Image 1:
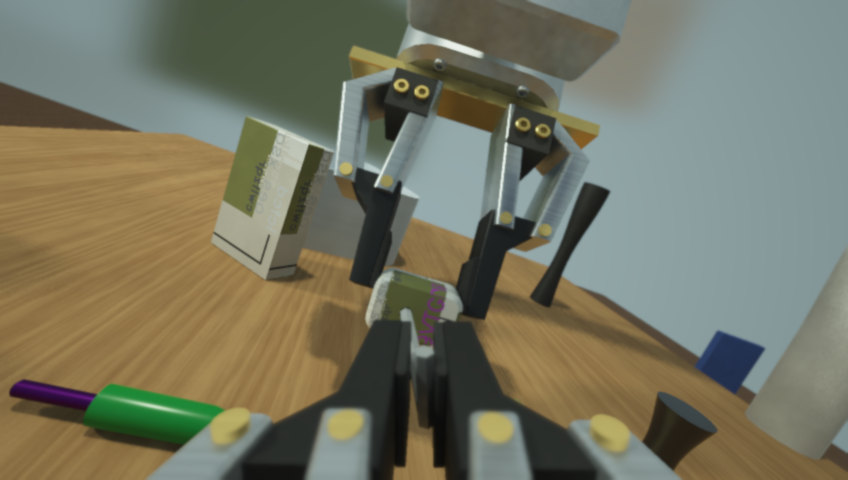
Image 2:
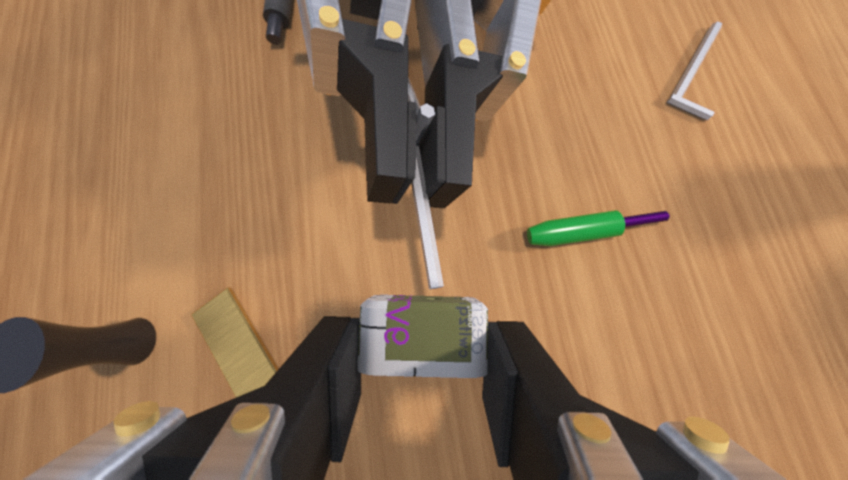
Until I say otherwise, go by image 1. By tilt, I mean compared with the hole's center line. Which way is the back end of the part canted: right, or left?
It's canted right.

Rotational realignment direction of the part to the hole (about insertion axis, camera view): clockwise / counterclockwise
clockwise

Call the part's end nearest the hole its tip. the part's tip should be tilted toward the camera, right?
no

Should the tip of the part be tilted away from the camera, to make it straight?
Yes

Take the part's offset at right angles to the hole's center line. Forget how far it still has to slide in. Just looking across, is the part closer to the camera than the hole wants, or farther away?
closer

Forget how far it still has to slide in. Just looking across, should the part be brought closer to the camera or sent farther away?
farther away

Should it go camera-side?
No.
